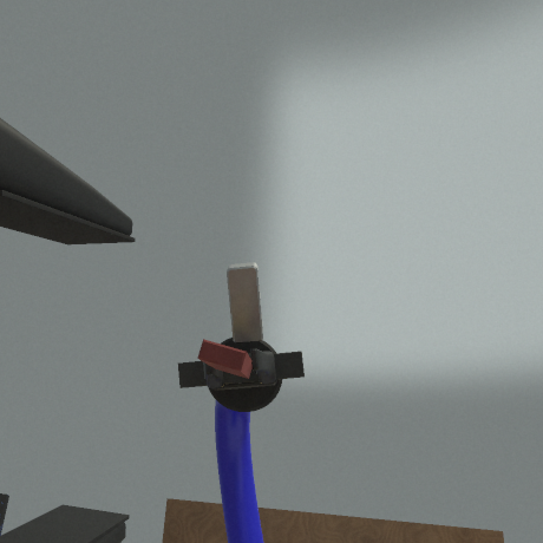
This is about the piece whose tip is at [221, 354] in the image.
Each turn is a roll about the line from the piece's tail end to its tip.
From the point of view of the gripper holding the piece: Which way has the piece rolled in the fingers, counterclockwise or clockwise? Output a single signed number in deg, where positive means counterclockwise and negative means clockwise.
22.2
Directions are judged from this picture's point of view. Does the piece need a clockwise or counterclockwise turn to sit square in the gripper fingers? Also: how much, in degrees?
22.2° counterclockwise
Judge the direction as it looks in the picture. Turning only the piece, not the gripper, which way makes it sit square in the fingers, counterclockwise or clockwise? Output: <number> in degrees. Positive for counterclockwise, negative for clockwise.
22.2
